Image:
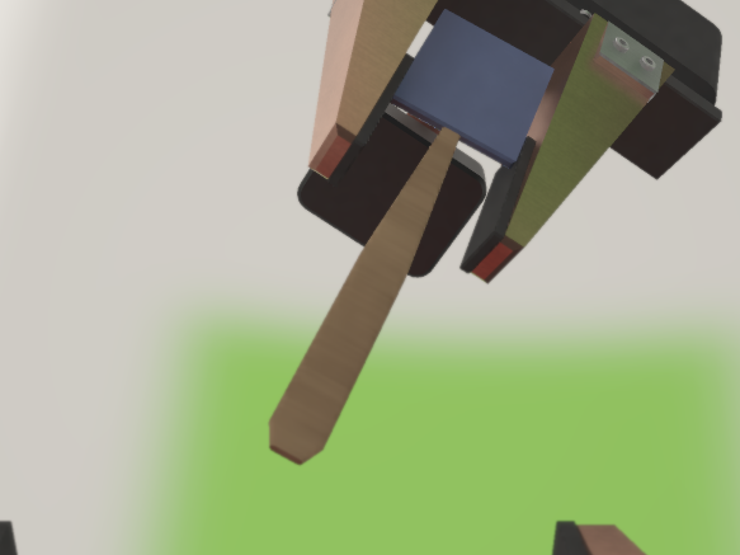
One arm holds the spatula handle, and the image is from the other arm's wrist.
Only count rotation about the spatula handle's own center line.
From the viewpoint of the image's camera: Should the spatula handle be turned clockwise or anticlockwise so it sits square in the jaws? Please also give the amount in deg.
Clockwise, 7°
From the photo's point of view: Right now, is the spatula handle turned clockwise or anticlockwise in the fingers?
Anticlockwise
